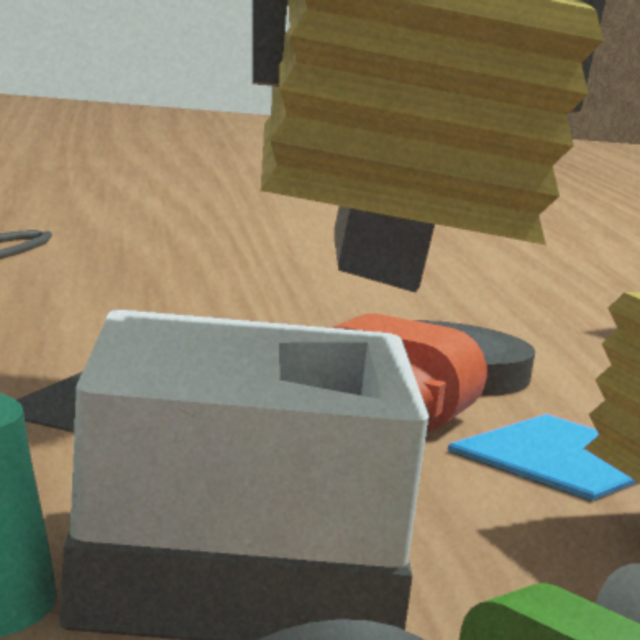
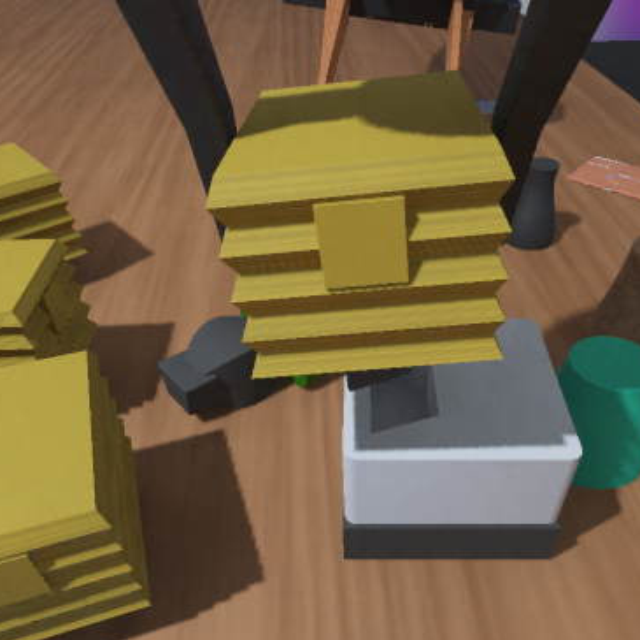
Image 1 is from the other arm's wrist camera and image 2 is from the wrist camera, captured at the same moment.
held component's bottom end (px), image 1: (372, 260)
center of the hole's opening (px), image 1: (327, 364)
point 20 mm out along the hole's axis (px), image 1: (339, 251)
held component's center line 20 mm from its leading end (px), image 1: (397, 148)
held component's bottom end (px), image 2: (379, 347)
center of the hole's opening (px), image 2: (402, 382)
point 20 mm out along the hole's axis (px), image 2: (406, 318)
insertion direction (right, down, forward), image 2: [0.00, 0.71, 0.70]
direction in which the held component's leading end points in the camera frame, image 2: [0.09, 0.75, 0.65]
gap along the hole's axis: 17.3 mm
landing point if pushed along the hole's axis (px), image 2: (378, 403)
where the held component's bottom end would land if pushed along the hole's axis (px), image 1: (360, 355)

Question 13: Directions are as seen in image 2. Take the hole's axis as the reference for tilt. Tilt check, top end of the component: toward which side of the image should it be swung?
Right

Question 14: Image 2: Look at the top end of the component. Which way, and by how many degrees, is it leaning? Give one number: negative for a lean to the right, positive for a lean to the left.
+6°

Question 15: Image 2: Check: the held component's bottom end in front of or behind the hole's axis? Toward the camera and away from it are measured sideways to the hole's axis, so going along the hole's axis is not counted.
in front

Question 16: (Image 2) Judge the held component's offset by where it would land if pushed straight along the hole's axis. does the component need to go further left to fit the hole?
no

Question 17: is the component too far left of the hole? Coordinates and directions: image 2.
yes

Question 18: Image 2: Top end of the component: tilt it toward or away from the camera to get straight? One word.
toward

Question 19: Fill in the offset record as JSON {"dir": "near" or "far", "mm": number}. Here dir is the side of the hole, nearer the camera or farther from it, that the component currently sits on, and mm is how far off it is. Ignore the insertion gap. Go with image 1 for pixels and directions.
{"dir": "far", "mm": 8.6}

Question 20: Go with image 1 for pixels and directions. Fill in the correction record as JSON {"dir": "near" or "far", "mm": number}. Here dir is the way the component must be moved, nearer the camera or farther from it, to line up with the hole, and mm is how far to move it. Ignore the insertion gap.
{"dir": "near", "mm": 8.6}
